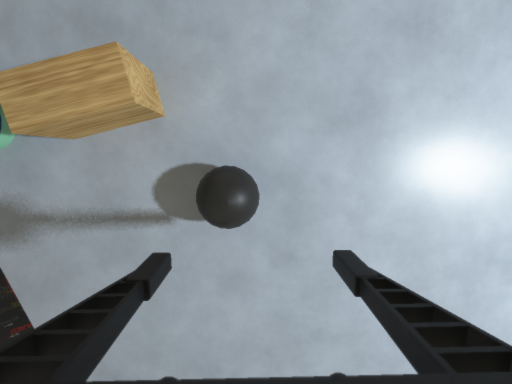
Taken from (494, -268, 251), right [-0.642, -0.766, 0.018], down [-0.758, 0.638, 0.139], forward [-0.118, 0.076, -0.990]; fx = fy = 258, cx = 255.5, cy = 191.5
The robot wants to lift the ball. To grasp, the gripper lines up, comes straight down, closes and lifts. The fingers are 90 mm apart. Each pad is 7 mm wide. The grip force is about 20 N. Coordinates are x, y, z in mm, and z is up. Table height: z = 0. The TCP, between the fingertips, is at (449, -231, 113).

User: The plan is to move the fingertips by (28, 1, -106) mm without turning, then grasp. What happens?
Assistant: It's held firmly, and lifts cleanly.

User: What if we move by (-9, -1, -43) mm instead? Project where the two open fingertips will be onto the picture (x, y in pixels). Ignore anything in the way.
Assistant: (198, 244) and (322, 243)

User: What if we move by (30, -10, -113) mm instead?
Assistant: (194, 185) and (286, 184)
